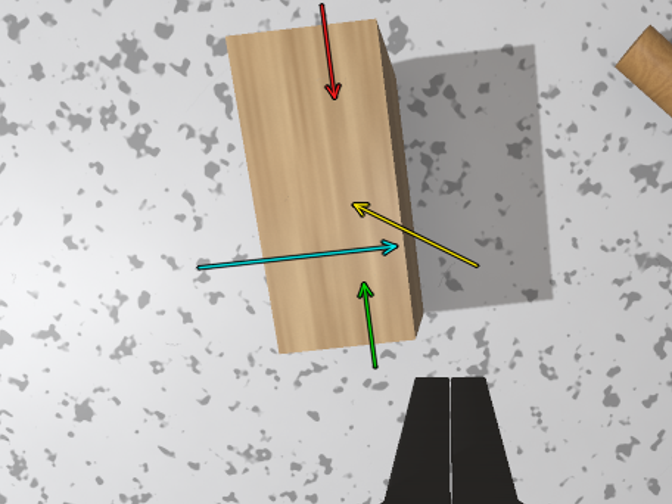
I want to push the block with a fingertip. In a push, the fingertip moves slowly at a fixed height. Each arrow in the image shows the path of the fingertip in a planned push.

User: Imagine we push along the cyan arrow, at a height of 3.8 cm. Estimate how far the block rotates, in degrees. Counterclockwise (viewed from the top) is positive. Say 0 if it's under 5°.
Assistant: 44
